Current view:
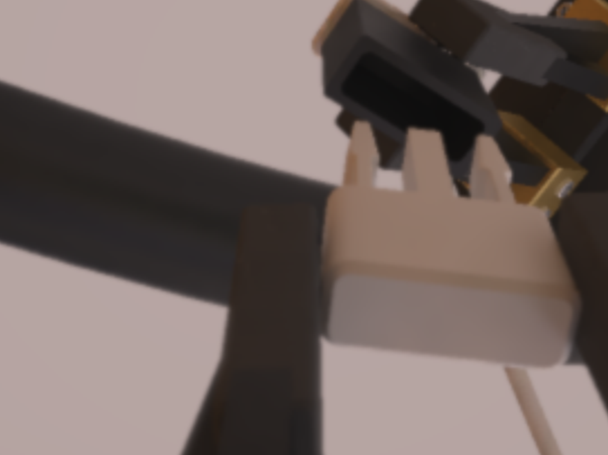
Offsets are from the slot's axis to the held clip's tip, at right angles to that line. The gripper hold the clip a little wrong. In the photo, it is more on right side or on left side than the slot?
Left side
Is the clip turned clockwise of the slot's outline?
No.
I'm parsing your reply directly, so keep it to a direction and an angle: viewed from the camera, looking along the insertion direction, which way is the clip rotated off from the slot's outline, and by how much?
counterclockwise 27°
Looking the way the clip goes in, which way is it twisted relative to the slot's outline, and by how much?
Counterclockwise, 27°
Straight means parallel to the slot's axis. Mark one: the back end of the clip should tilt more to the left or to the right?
right
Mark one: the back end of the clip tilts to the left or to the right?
left
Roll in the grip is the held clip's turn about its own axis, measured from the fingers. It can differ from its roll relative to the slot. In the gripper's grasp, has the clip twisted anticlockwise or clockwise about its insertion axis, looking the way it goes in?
Clockwise
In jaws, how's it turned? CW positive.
+9°
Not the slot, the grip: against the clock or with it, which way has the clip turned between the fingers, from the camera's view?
with
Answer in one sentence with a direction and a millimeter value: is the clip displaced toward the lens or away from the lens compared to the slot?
It is displaced 2.4 mm away from the lens.
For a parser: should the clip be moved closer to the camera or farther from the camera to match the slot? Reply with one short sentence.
It should be moved closer to the camera.
